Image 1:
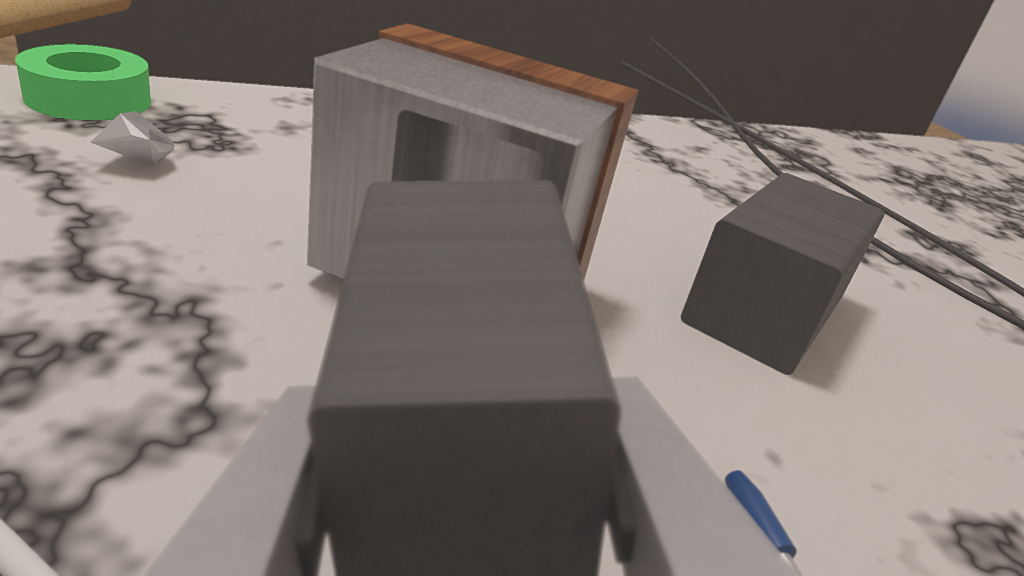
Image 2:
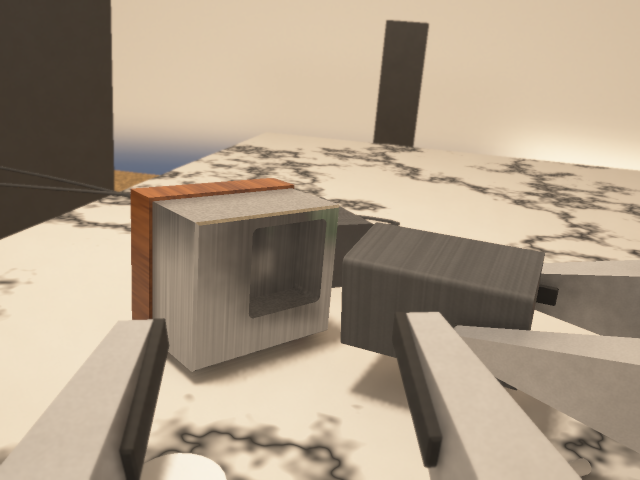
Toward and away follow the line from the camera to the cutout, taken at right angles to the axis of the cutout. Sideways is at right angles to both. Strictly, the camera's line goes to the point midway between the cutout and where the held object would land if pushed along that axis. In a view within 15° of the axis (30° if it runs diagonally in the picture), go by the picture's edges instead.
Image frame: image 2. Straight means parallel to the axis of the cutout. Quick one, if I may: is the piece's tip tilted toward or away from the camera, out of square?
Toward
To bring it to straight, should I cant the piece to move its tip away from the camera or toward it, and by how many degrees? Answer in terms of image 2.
Tip away from the camera, 22.0°
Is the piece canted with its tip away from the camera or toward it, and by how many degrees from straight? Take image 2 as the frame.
Tip toward the camera, 22.0°
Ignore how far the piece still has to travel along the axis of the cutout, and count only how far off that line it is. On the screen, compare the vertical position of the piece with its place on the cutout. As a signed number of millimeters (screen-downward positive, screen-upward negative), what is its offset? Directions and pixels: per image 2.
-7.6 mm
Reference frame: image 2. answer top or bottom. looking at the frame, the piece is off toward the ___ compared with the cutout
top
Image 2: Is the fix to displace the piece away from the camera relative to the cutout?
No
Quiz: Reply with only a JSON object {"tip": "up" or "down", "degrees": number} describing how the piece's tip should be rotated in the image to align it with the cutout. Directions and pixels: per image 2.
{"tip": "up", "degrees": 11.9}
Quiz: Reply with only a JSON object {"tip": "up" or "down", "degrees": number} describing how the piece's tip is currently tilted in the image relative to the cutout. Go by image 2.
{"tip": "down", "degrees": 11.9}
